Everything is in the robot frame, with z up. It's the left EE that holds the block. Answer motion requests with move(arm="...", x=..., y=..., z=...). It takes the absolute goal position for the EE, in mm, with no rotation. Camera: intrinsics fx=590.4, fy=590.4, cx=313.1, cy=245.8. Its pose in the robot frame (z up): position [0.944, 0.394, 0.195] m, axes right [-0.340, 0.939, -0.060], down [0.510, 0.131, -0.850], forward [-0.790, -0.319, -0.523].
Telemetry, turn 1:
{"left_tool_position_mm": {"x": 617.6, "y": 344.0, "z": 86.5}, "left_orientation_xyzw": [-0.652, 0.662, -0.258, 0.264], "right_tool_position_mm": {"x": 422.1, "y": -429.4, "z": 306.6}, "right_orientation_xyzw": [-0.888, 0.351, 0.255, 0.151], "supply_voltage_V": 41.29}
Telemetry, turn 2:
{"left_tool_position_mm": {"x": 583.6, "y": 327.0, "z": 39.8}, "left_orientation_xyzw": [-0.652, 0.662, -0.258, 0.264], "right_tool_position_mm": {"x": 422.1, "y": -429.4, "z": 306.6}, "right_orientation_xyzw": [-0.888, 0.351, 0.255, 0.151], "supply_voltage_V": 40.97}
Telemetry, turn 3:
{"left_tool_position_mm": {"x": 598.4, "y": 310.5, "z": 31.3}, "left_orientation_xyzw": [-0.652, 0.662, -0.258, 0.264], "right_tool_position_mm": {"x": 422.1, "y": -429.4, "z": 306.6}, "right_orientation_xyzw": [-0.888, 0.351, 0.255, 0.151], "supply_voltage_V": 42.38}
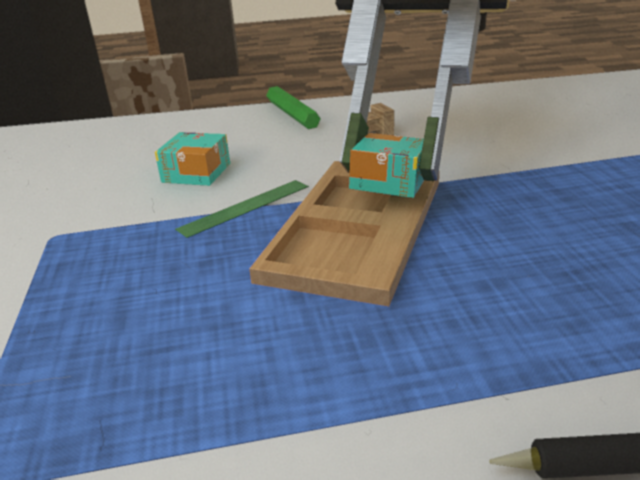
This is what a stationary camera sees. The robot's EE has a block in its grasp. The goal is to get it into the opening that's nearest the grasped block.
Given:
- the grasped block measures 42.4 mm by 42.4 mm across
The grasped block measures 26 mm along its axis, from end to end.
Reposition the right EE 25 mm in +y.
move(arm="right", x=422.1, y=-404.4, z=306.6)
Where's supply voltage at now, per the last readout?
42.38 V
